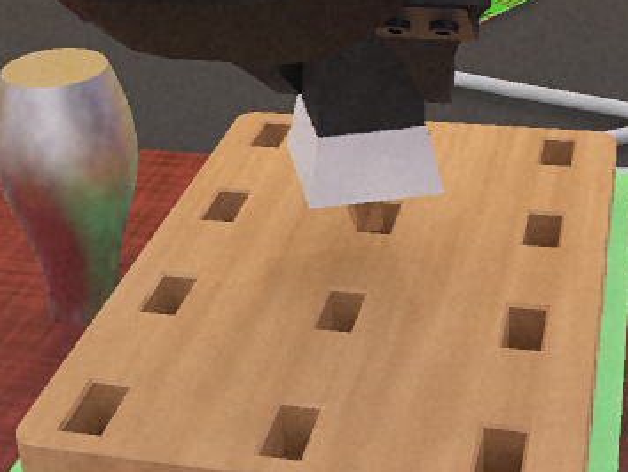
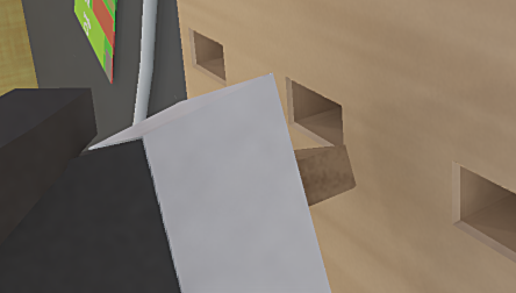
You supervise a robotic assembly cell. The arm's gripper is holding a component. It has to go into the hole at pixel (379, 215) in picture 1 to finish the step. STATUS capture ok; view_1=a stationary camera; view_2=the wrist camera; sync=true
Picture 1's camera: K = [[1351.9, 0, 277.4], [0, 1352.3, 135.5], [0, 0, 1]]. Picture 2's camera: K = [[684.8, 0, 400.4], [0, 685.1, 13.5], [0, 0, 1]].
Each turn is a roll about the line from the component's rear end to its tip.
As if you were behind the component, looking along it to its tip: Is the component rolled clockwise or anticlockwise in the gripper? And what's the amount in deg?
Anticlockwise, 24°
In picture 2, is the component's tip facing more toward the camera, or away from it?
Away
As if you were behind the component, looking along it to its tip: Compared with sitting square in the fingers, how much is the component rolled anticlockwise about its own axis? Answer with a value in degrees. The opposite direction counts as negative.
24
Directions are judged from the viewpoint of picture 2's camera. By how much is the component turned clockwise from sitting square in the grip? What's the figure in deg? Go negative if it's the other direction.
-24
